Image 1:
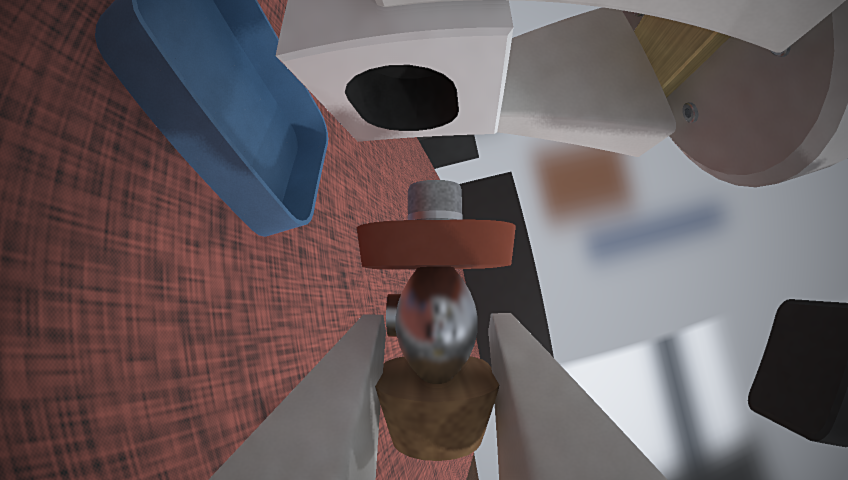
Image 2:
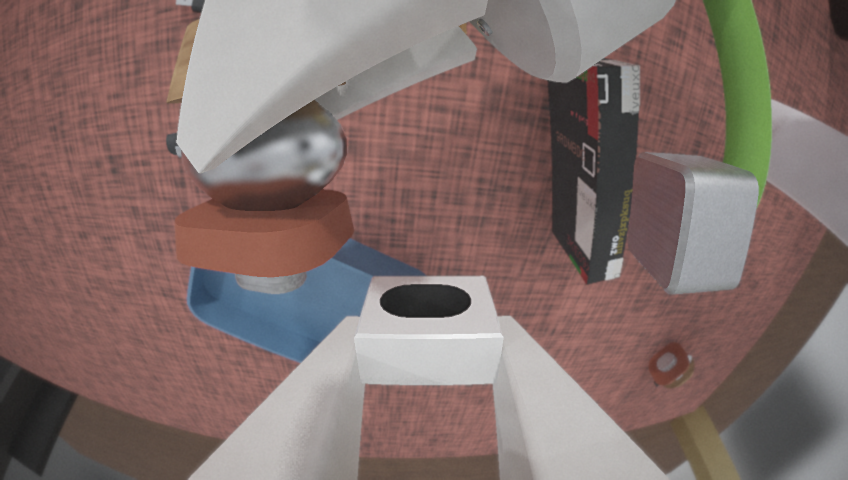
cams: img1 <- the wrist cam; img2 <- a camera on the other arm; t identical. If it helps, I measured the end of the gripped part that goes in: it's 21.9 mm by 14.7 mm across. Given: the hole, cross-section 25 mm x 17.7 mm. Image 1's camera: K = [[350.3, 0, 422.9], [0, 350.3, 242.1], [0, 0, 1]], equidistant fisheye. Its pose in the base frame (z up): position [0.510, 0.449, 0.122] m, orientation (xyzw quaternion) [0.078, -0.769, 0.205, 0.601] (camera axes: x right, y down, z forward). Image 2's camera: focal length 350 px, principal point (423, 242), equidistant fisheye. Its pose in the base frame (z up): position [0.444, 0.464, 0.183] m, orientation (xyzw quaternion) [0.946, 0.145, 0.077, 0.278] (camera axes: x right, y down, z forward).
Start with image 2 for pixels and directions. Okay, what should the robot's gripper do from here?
Twist the gripped part 7.8° counterclockwise, as seen from its tail end. Shift the gripped part 42.0 mm right and 11.6 mm to the near side. Then slide it straight in.
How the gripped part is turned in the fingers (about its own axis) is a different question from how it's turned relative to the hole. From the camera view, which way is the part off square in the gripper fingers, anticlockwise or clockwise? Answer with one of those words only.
clockwise
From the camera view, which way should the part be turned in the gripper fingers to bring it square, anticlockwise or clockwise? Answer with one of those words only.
anticlockwise
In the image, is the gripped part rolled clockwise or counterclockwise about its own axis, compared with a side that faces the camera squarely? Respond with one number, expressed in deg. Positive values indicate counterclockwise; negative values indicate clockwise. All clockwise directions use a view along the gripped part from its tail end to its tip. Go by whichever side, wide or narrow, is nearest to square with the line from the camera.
-35.8
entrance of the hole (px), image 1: (405, 103)
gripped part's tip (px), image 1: (434, 189)
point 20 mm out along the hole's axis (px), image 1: (404, 221)
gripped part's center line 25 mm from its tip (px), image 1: (435, 278)
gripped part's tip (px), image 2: (271, 280)
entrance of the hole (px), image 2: (425, 299)
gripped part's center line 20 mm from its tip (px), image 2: (260, 212)
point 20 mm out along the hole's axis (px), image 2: (424, 230)
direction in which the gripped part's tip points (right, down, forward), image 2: [-0.02, 0.93, 0.38]
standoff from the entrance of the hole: 5.5 mm
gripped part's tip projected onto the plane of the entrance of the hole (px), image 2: (274, 296)
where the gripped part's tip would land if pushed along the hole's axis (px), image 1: (433, 171)
